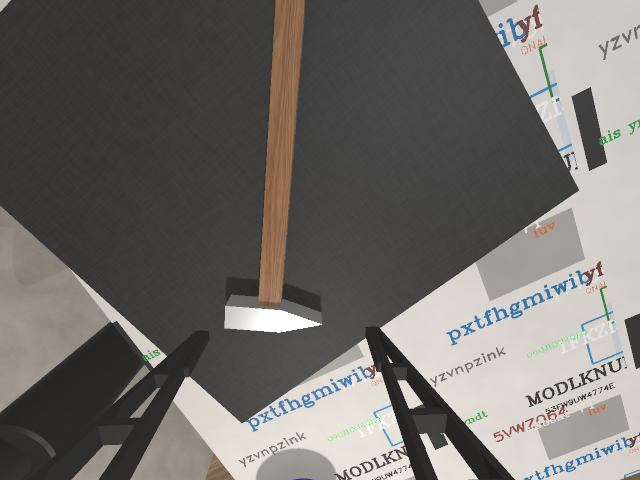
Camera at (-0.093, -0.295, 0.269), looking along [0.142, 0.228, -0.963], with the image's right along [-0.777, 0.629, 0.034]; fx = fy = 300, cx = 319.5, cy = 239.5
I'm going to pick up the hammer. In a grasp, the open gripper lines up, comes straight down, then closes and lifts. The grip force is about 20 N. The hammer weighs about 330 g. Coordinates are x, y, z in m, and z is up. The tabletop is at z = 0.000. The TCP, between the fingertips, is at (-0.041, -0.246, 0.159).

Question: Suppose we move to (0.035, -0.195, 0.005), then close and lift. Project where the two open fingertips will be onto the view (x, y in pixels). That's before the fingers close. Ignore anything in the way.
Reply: (241, 324) and (306, 322)

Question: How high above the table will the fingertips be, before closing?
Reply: 0.005 m

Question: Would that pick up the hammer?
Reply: No

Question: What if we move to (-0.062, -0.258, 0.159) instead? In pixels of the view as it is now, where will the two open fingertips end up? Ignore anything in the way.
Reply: (228, 284) and (390, 281)

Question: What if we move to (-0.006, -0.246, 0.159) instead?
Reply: (150, 381) and (300, 376)

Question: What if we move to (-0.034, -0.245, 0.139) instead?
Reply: (214, 320) and (347, 317)

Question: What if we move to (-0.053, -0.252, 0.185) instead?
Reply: (199, 348) and (398, 343)

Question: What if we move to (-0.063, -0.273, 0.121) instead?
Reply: (226, 231) and (354, 229)

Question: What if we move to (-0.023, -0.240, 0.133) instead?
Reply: (209, 333) and (335, 330)

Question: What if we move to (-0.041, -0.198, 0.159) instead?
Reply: (287, 407) and (428, 403)

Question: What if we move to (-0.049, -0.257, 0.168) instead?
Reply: (196, 318) and (368, 314)
